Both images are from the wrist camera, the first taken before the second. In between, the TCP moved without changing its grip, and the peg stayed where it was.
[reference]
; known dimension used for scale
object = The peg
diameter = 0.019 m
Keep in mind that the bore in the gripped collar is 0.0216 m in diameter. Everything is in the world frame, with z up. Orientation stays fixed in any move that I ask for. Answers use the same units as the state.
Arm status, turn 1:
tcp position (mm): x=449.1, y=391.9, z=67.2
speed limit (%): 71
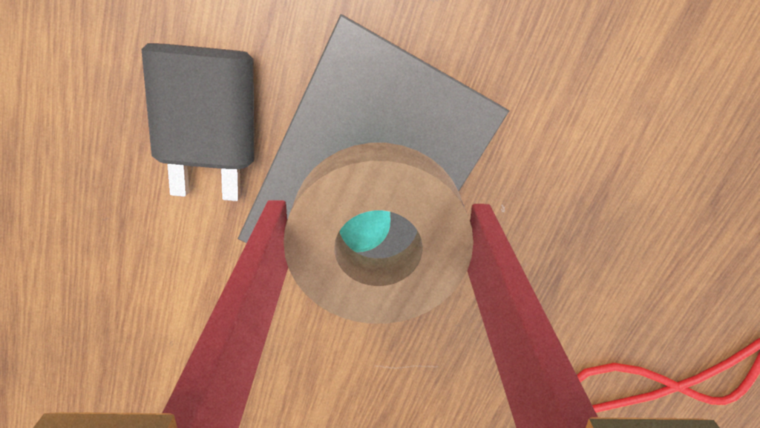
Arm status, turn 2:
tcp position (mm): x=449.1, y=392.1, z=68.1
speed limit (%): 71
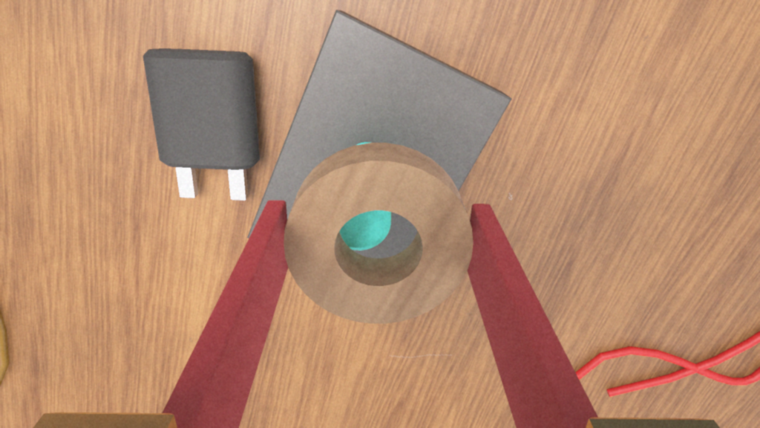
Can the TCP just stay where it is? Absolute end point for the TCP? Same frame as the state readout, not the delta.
x=449.1, y=392.1, z=68.1

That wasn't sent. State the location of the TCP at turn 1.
x=449.1, y=391.9, z=67.2

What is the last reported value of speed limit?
71%
